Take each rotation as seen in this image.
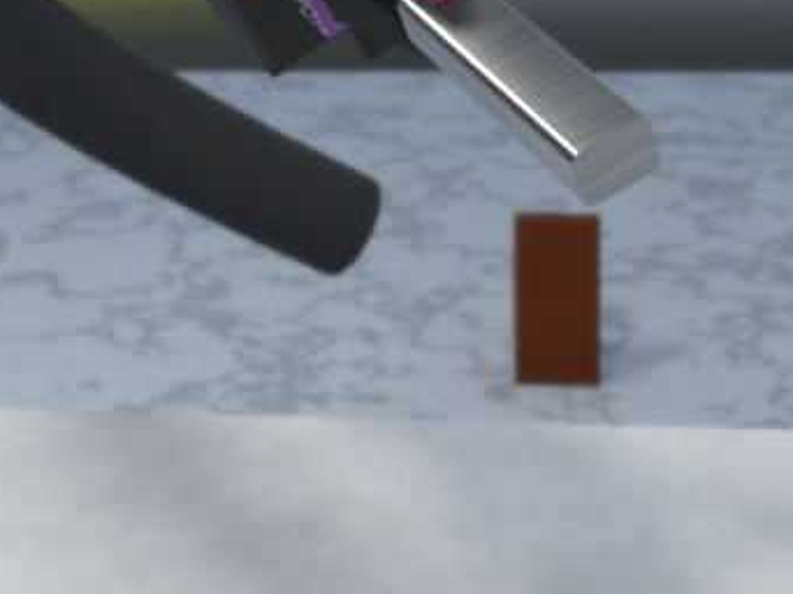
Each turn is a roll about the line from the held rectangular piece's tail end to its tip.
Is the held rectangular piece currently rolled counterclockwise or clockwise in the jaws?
Clockwise
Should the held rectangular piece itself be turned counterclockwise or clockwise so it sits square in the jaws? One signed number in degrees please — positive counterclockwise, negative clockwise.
7
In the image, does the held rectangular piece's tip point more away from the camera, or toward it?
Toward
